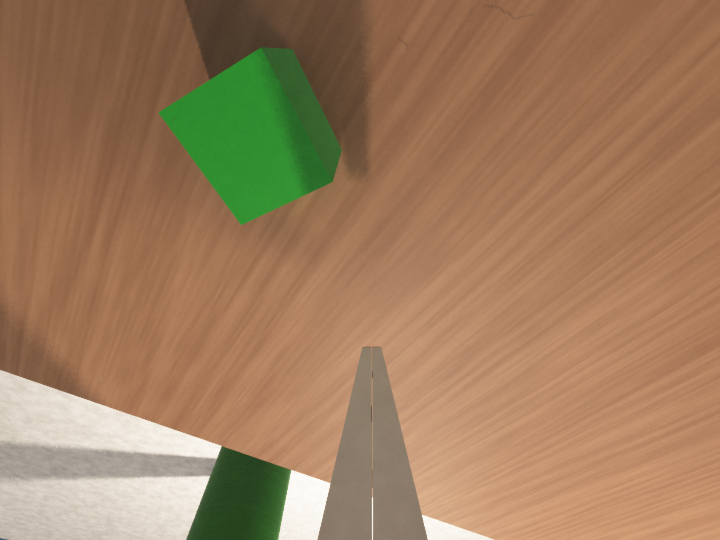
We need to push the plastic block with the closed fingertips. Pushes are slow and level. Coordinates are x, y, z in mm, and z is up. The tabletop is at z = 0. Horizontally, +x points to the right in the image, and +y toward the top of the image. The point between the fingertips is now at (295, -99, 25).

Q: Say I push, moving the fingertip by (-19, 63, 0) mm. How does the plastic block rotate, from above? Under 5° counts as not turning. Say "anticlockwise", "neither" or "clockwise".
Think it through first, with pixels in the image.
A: The push goes from (371, 350) to (297, 161).
In the image, it goes mostly up.
The center of mass is at (267, 134). Projected to the push's height, it's at (255, 144).
The push's line passes right of the center of mass.
Pushing up, right of the center of mass, turns it counterclockwise.
Answer: anticlockwise

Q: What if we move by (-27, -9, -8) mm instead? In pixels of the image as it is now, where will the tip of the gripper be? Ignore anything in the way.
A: (301, 349)

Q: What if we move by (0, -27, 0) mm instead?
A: (370, 398)

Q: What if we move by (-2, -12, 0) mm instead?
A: (365, 372)

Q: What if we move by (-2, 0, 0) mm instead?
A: (365, 350)

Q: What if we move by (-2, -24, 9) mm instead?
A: (363, 416)
